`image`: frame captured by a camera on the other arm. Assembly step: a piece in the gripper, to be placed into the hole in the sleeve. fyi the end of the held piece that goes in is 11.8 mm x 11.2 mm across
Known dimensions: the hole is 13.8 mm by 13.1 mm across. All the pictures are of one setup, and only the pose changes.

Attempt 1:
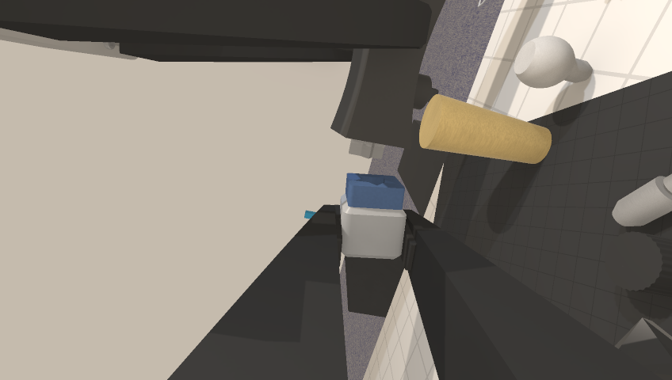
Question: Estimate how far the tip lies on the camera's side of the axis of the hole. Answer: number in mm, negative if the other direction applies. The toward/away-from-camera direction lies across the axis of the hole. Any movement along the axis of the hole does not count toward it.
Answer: -3.6

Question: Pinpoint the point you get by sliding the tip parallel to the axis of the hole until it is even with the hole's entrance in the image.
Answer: (361, 176)

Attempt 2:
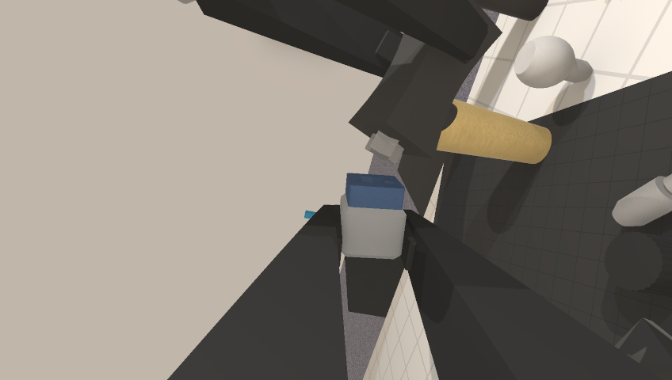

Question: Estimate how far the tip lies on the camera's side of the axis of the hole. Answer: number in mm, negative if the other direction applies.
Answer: -1.3

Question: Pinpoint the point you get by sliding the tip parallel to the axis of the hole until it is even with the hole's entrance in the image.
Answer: (377, 179)

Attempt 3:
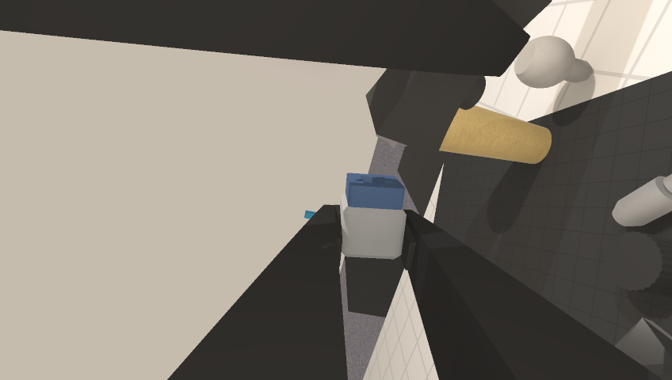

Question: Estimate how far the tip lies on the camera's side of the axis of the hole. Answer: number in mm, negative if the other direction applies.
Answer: -4.7

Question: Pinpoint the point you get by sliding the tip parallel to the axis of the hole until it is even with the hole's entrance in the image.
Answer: (385, 178)

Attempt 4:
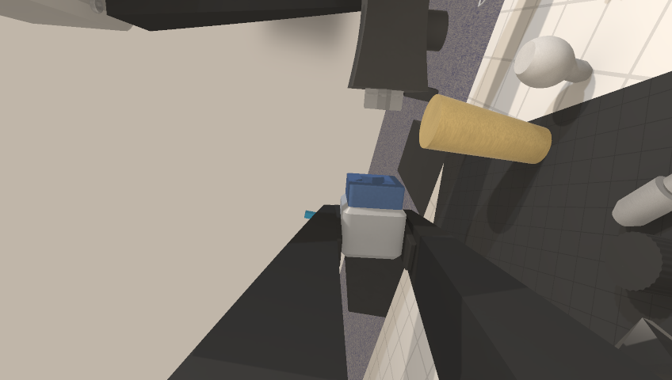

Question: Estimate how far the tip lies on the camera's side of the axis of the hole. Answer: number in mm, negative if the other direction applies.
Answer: 0.0

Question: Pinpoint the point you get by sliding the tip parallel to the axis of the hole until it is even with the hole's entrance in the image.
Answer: (374, 180)

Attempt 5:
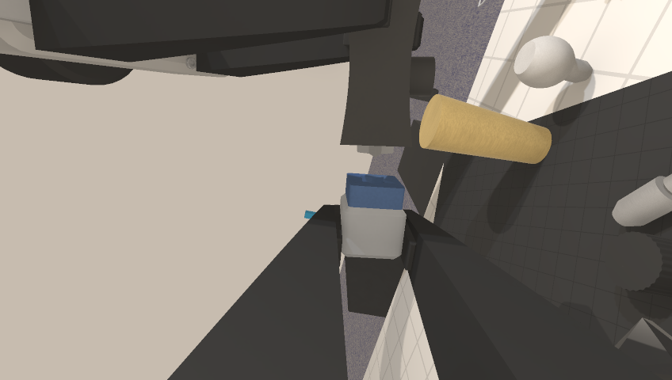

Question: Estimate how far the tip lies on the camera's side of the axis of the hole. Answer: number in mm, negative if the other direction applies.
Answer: -2.2

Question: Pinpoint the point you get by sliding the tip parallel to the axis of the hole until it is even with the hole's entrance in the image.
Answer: (372, 178)

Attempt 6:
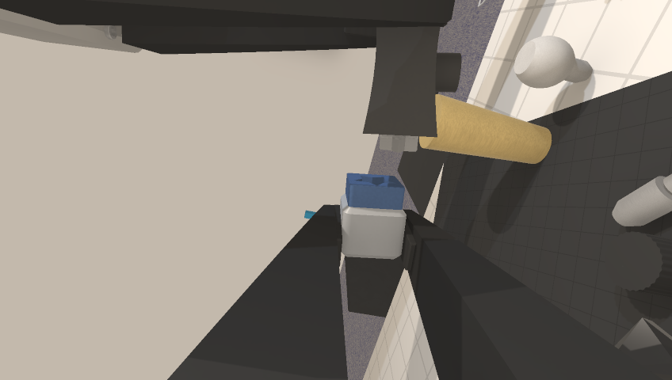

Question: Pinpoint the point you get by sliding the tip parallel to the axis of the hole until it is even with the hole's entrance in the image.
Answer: (394, 181)

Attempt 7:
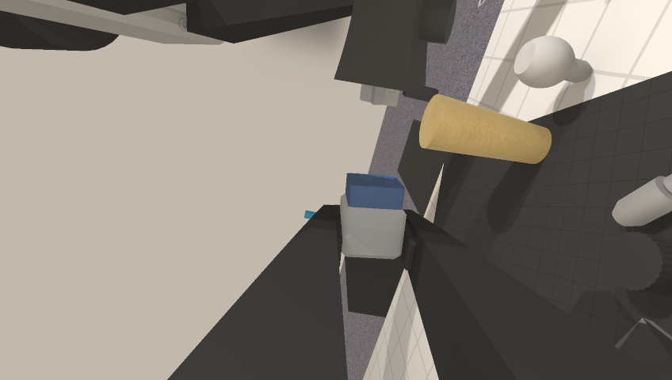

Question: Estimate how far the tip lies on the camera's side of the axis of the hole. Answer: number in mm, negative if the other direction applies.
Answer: 2.8

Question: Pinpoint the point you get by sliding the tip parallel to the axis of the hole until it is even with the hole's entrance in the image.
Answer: (371, 181)

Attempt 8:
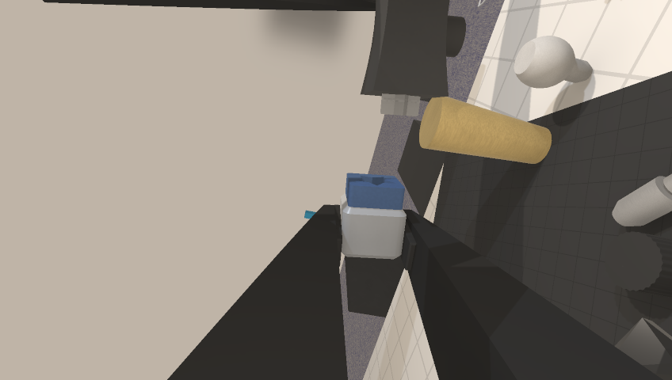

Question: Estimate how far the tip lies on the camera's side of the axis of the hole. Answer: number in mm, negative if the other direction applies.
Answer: 1.2

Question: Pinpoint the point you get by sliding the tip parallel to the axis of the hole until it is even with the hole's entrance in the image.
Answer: (389, 182)
